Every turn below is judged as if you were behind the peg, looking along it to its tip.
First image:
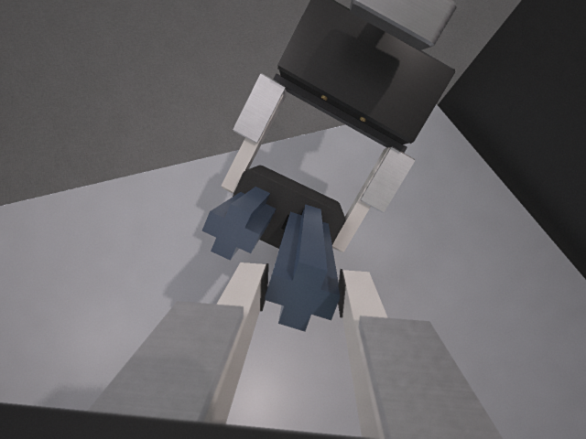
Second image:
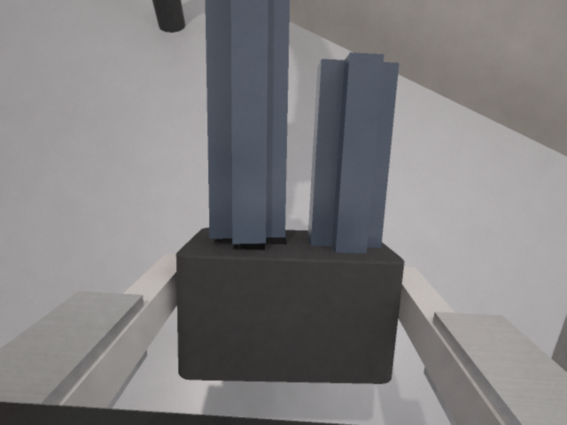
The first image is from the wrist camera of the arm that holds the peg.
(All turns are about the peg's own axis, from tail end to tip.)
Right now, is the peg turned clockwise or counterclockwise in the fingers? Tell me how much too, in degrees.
clockwise, 14 degrees
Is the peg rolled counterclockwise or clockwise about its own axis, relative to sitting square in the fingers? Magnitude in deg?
clockwise, 14 degrees
